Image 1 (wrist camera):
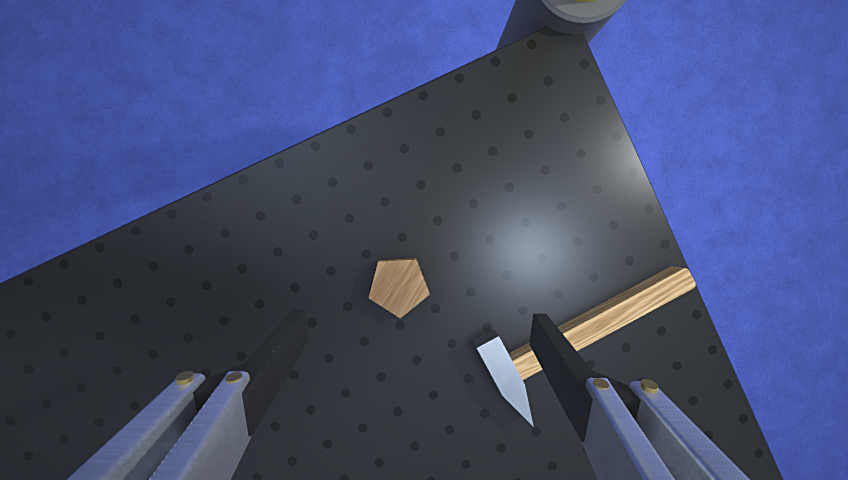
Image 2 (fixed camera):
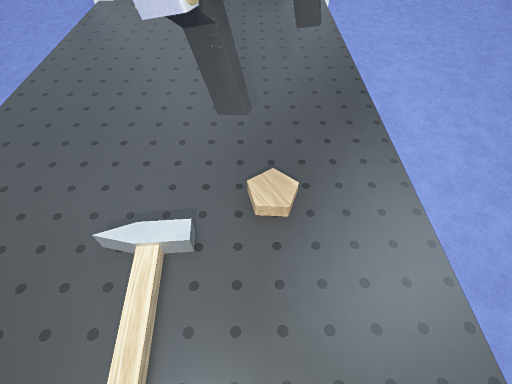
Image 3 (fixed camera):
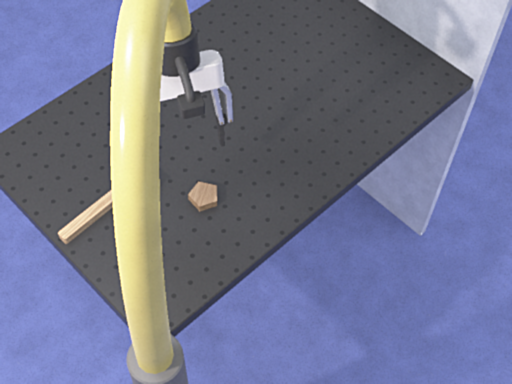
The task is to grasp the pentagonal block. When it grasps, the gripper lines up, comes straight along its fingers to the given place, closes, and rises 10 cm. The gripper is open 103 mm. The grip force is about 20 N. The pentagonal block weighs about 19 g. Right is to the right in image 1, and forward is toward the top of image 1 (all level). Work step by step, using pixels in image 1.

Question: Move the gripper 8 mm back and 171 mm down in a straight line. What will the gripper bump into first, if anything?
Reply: Path of the gripper's tip: (419, 327) to (420, 285)
Height above the table: 157 mm to -14 mm
After 157 mm, a finger hits the table at (481, 296).
Answer: The table
